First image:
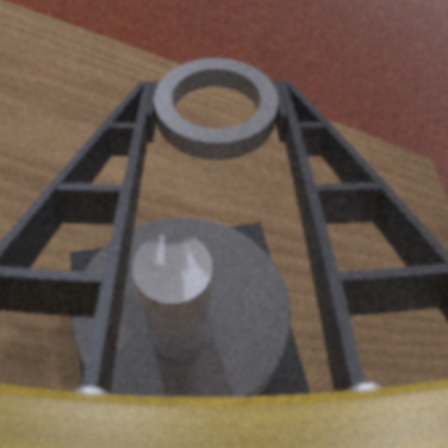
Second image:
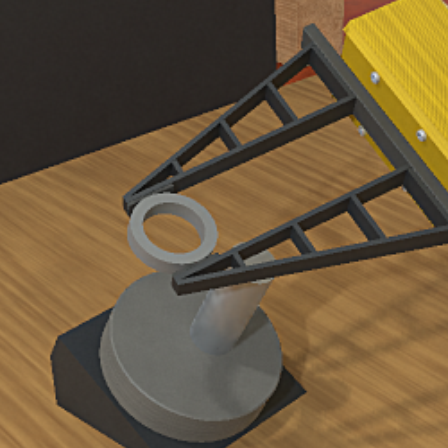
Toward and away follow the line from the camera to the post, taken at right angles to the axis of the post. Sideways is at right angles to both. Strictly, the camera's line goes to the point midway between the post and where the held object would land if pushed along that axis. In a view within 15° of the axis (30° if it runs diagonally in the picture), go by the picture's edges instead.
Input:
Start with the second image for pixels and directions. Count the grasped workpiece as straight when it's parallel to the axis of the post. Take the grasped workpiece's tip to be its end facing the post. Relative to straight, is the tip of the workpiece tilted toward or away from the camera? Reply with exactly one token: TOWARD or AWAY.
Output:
AWAY
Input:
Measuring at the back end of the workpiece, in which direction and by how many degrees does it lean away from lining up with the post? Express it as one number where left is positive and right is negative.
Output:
+3°
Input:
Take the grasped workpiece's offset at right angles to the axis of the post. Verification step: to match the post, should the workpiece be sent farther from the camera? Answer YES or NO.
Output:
YES
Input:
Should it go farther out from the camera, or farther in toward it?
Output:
Farther out from the camera, 25.2 mm.
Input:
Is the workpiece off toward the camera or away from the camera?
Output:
toward the camera
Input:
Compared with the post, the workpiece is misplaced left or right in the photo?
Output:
Left
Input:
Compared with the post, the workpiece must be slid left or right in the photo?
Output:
Right
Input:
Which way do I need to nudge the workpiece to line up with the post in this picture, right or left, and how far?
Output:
Right, 35.5 mm
